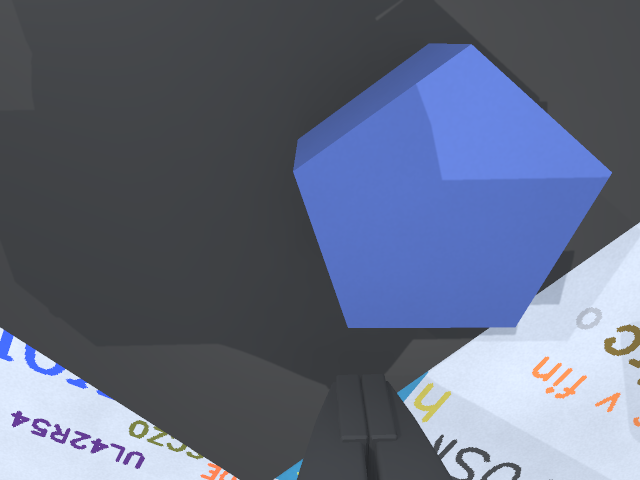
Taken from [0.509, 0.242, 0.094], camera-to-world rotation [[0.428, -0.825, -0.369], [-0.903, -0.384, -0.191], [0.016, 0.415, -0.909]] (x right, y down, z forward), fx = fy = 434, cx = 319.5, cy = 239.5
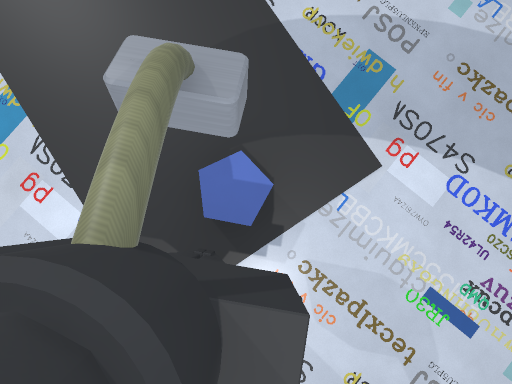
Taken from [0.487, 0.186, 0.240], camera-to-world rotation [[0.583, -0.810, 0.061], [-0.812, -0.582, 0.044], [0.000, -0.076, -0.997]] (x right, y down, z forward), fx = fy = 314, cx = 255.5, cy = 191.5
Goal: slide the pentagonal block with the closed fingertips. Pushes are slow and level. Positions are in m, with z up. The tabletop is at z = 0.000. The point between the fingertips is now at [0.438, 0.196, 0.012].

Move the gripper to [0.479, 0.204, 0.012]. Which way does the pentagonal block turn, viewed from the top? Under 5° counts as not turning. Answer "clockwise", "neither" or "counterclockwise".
neither
